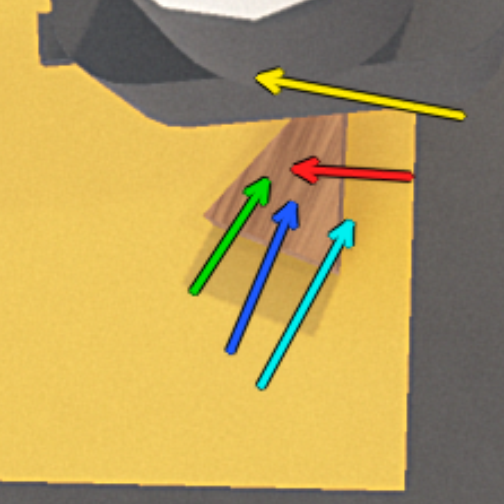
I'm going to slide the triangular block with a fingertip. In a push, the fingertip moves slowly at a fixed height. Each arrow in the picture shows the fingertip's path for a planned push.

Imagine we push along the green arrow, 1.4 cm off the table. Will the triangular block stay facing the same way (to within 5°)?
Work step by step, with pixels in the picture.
The push goes from [193, 291] to [265, 181].
In the picture, it goes mostly up.
The center of mass is at [298, 185].
The push's line passes left of the center of mass.
Pushing up, left of the center of mass, turns it clockwise.
Answer: No
